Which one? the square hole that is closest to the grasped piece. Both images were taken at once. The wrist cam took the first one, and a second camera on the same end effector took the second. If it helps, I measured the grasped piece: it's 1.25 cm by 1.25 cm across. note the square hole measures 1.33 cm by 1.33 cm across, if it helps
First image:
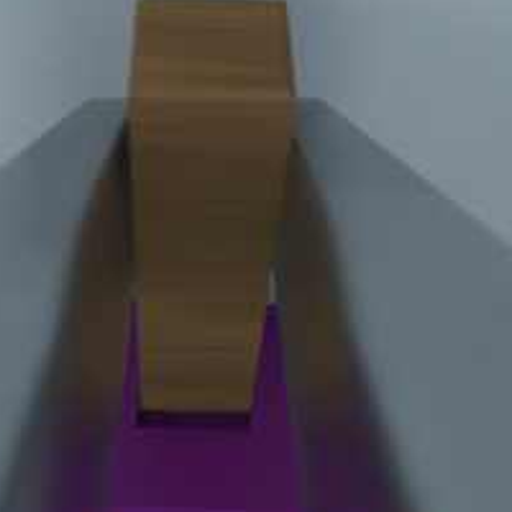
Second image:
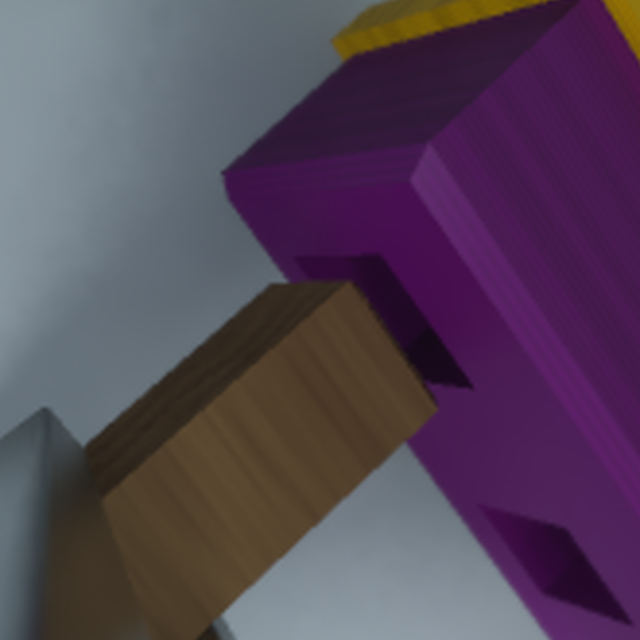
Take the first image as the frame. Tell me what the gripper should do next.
Roll the grasped piece 2° clockwise, as seen from its rear end. Then guide it straight in.
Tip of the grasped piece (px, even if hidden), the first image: [195, 365]
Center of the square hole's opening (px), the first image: [195, 378]
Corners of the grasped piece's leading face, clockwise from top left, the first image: [151, 325], [240, 327], [243, 408], [147, 407]
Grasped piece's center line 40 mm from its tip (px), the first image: [208, 123]
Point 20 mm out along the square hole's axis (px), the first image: [194, 280]
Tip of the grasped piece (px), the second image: [357, 338]
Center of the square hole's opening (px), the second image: [379, 319]
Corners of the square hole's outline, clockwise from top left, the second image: [291, 255], [381, 254], [476, 389], [378, 375]
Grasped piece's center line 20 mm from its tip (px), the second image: [174, 503]
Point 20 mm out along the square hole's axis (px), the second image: [202, 490]
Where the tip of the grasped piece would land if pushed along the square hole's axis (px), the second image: [377, 319]
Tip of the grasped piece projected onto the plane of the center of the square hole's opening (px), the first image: [196, 375]
